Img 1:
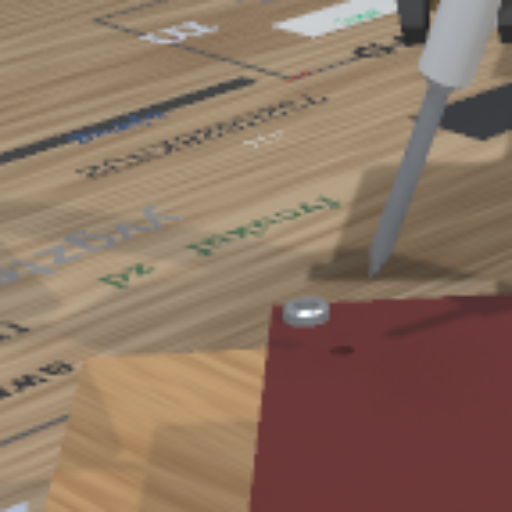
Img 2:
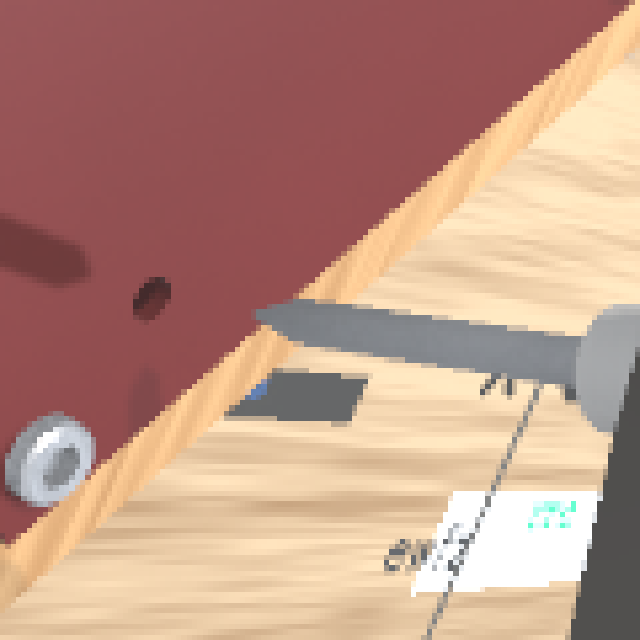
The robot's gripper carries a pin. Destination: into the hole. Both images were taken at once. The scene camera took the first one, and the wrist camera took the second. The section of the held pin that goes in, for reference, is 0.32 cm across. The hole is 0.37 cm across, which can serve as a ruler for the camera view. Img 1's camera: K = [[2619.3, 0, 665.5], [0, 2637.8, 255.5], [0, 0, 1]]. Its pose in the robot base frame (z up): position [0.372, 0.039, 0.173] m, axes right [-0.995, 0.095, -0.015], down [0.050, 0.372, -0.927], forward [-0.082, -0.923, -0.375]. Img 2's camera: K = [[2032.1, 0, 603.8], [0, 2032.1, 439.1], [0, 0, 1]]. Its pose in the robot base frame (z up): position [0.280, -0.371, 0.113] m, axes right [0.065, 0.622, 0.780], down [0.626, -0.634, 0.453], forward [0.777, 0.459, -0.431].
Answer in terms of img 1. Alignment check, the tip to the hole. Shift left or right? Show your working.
Tip at (372, 276), hole at (341, 350)
Gap along the axis ≈ 11.7 mm
Pushed straight in, it lands at (376, 350)
Its miss has a component of 35.2 px right
Scale that way ≈ 6.87 px/mm
Offset = 35.2 / 6.87 = 5.1 mm
=> Left
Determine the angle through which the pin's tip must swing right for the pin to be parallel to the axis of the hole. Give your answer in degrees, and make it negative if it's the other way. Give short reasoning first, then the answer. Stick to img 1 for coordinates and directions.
Tip at (372, 276)
30 mm back along its center line: (437, 95)
If it were straight, that would be at (359, 77)
The difference has a component of 75.9 px right
At about 7.15 px/mm, that's 75.9 / 7.15 = 10.6 mm
Its tail end leans asin(10.6 / 30) = 21° that way, so its tip points left
=> 21
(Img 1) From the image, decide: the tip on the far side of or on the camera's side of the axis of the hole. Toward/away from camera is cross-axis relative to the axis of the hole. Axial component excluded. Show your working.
Img 1: tip at (372, 276), hole at (341, 350)
Img 2: tip at (255, 314), hole at (151, 299)
Let g be the gap along the axis, d the offset away from img 1's camera, and s the offset to the right in img 1
s ≈ 5.1 mm
In img 1 it looks 10.4 mm out along the axis: 0.92 g + 0.4 d = 10.4
In img 2 it looks -2.9 mm across the axis (down is positive): 0.91 d - 0.42 s = -2.9
Solving: g = 11.7 mm, d = -0.8 mm
=> Camera's side
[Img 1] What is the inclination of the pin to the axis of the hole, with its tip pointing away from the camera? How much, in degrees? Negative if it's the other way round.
7
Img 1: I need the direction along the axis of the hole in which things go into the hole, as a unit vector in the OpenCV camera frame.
[0.02, 0.93, 0.38]
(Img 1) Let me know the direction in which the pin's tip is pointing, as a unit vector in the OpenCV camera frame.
[-0.35, 0.84, 0.41]
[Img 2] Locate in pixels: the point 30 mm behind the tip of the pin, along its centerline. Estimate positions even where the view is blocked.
(574, 362)
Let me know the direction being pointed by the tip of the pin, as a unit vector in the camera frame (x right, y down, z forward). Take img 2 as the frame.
[-0.76, -0.14, 0.63]
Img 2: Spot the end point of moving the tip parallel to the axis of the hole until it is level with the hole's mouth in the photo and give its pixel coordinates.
(141, 245)
